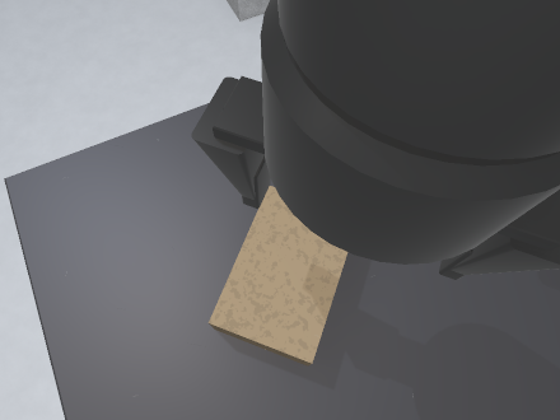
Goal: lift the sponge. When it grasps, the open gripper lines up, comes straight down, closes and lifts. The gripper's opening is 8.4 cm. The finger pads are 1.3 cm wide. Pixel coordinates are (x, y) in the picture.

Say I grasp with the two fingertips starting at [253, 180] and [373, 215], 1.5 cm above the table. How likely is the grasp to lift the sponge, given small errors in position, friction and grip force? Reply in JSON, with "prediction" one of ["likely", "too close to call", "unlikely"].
{"prediction": "too close to call"}
